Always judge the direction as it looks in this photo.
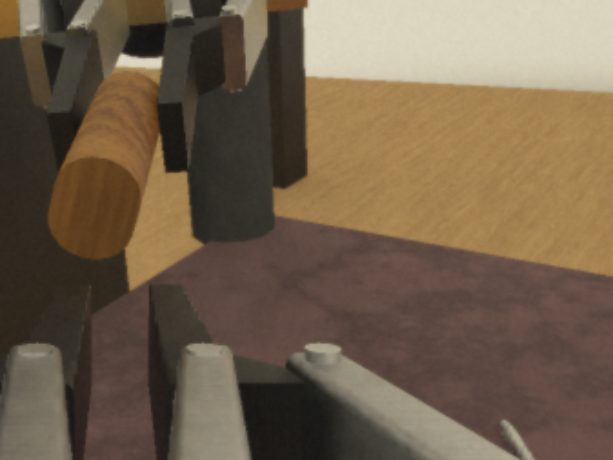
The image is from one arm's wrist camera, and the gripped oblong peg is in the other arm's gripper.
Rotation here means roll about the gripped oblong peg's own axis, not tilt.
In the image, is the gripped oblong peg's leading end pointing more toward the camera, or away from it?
Toward
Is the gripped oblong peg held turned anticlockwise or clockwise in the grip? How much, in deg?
20.0° clockwise
